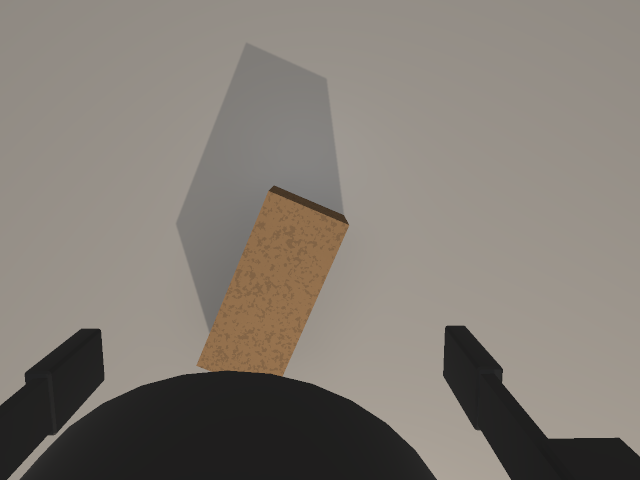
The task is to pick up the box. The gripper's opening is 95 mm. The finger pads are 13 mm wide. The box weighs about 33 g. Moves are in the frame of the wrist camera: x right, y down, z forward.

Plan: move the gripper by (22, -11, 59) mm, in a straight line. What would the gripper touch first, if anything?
Nothing

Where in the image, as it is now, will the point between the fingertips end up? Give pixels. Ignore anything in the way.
(343, 292)
